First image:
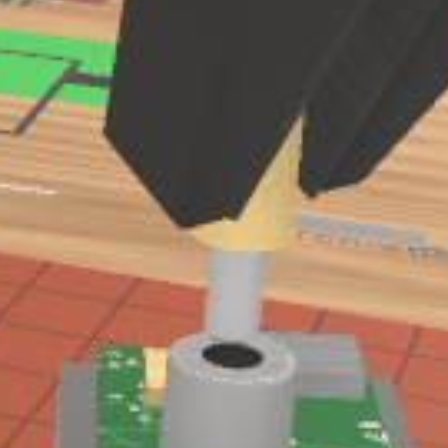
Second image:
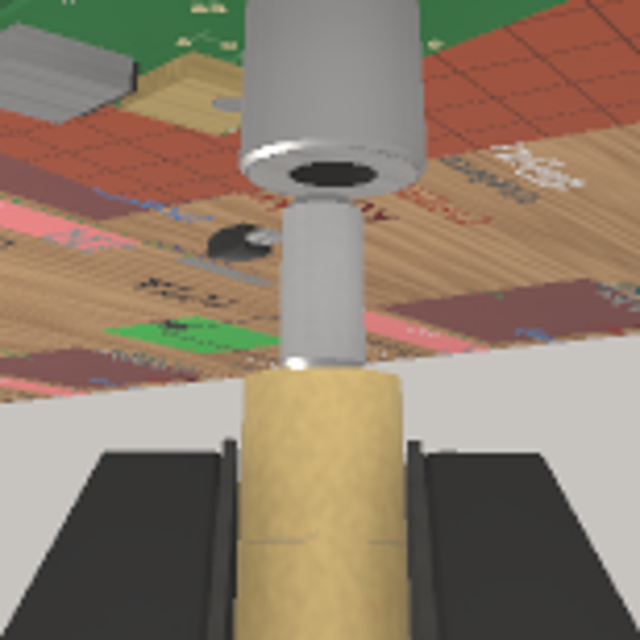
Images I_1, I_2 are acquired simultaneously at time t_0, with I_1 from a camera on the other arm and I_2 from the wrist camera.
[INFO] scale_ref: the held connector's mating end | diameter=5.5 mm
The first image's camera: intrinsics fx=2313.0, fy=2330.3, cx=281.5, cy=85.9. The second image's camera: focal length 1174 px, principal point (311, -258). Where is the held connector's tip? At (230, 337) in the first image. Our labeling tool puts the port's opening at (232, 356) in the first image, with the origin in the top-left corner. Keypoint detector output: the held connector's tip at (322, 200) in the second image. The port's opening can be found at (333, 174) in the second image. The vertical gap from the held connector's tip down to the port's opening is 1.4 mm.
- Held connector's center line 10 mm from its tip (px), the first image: (239, 242)
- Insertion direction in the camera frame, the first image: [-0.09, 0.95, 0.29]
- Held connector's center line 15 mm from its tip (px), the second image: (322, 452)
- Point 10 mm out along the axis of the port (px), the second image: (334, 334)
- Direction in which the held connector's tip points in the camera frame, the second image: [0.01, -0.81, 0.59]
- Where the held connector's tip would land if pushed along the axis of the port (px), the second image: (322, 179)
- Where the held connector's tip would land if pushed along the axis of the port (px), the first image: (229, 350)
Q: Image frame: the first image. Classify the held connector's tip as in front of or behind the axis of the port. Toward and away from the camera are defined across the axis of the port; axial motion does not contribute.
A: Behind
